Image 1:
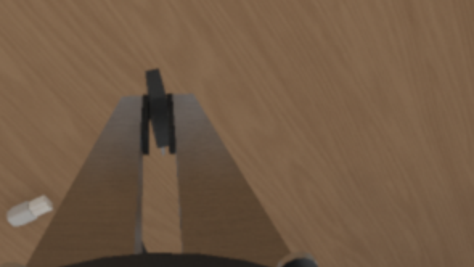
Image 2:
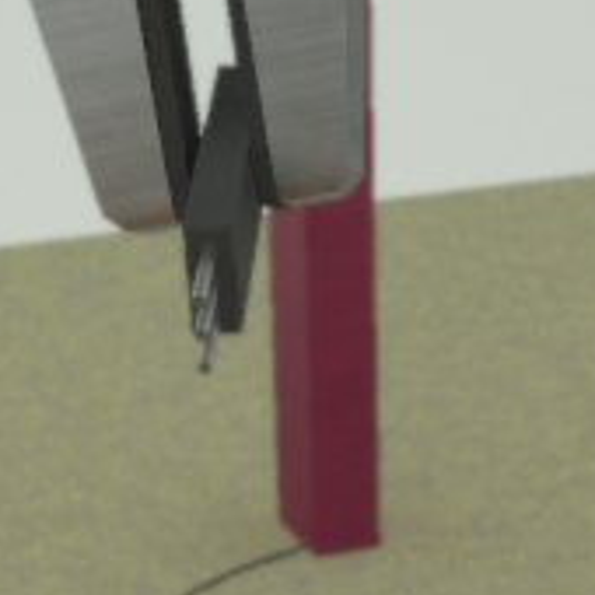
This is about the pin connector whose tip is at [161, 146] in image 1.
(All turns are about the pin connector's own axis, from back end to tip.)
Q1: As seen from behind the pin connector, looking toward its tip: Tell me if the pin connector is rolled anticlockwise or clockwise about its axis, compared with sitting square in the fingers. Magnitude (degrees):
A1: anticlockwise, 11 degrees
